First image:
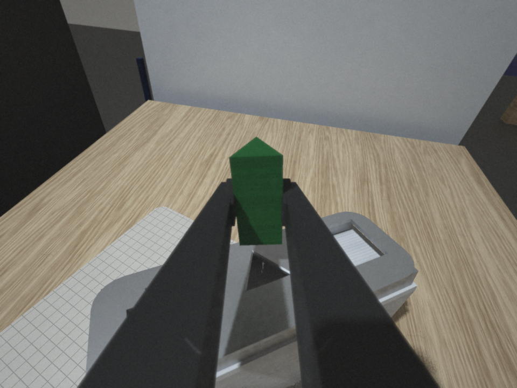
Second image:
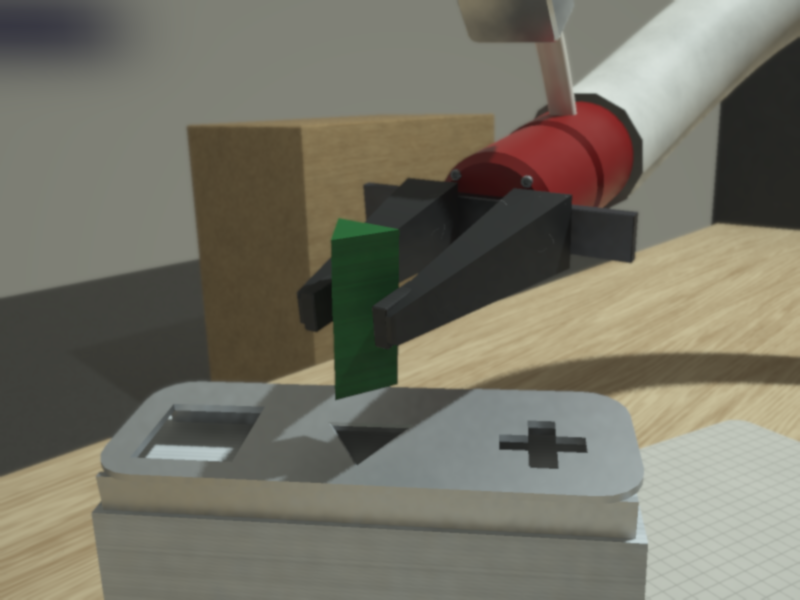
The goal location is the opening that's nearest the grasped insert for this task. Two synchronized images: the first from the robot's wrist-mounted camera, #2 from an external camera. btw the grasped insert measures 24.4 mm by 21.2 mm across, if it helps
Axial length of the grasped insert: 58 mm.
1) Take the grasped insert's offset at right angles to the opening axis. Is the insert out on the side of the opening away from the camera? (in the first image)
Yes
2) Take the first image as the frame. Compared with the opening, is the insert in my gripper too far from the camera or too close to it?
It's too far from the camera.
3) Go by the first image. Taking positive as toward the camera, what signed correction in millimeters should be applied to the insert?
+4.9 mm
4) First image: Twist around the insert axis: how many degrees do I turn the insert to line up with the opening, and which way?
23°, counterclockwise
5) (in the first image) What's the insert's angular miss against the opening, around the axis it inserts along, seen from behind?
23 degrees clockwise
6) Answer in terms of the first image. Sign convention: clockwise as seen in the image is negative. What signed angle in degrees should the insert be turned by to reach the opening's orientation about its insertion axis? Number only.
23
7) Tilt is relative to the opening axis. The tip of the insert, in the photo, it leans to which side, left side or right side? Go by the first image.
right
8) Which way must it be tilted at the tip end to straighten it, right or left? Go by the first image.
left
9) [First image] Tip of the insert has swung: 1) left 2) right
2
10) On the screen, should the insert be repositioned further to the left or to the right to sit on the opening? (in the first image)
It should be repositioned further to the right.
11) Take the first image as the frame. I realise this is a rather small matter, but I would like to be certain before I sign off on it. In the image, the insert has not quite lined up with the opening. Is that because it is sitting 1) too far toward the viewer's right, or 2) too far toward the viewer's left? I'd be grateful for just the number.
2
